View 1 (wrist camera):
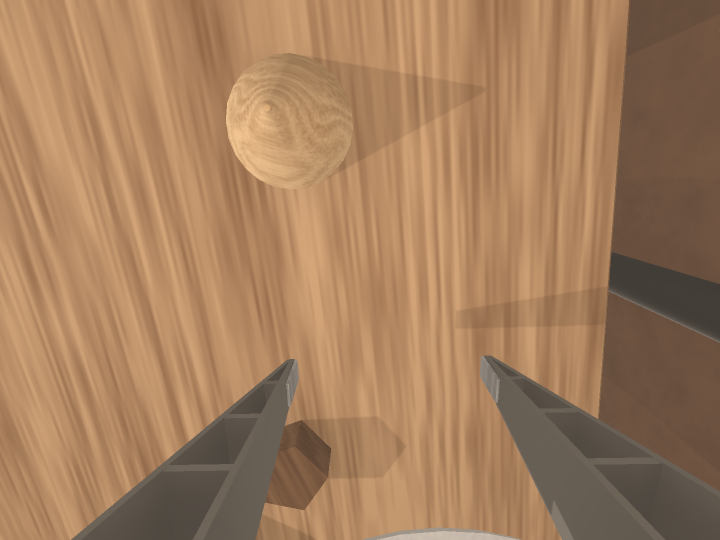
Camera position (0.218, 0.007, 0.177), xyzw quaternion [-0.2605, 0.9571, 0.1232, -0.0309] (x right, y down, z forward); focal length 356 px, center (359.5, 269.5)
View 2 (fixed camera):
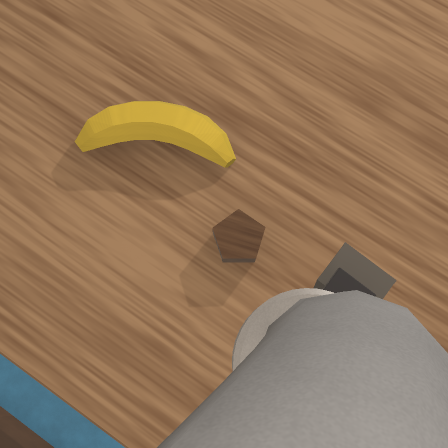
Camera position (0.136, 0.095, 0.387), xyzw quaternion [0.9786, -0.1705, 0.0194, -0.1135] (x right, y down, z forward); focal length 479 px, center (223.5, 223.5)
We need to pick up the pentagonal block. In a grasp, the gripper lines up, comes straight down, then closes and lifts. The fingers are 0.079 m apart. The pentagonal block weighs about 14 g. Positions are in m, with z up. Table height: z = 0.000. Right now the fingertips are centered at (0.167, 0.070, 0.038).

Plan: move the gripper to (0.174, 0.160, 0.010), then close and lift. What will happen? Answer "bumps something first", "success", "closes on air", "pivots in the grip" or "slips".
success

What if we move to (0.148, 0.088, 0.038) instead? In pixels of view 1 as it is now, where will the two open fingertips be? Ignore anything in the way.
(317, 420) and (492, 417)

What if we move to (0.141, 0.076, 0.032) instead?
(344, 397) and (515, 394)

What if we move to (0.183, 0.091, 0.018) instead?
(257, 367) and (415, 364)
